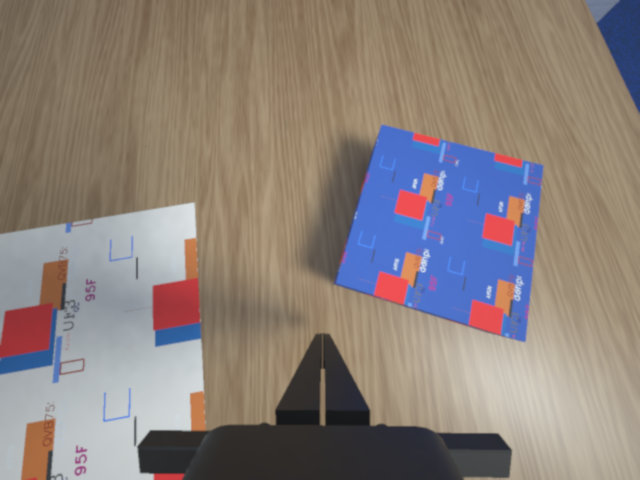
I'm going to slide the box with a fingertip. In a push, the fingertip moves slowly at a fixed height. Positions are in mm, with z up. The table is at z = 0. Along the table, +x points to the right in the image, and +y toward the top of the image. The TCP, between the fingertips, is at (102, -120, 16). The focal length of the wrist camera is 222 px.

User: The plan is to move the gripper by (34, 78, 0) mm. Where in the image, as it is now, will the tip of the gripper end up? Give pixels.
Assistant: (372, 212)

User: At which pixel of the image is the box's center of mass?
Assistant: (433, 227)

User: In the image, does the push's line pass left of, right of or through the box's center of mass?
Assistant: Left of it

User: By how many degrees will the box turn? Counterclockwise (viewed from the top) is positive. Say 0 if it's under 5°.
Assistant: -27

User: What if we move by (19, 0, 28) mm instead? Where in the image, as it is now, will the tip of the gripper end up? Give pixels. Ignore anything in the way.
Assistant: (363, 348)

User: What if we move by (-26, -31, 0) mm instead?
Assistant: (277, 394)

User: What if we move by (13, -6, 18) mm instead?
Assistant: (348, 357)

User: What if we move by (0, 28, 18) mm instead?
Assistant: (322, 289)

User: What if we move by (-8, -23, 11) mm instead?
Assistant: (308, 386)
